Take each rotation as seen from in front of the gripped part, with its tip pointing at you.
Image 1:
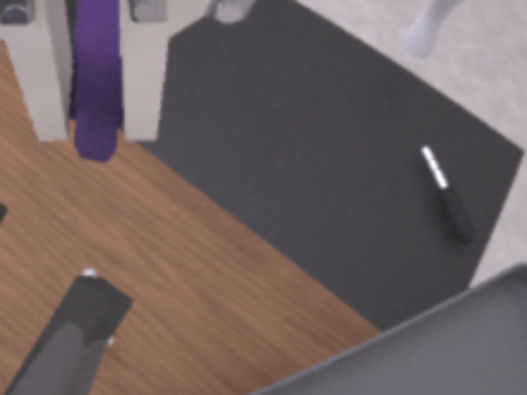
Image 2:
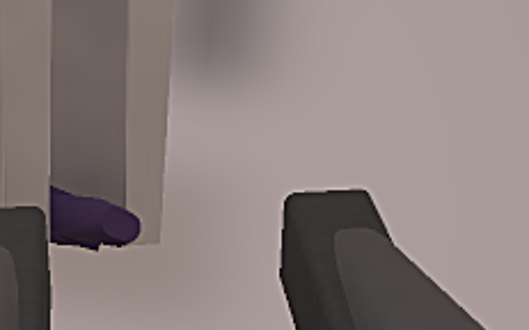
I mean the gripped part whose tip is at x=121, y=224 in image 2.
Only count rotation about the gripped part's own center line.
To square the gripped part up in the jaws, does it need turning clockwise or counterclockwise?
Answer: Counterclockwise
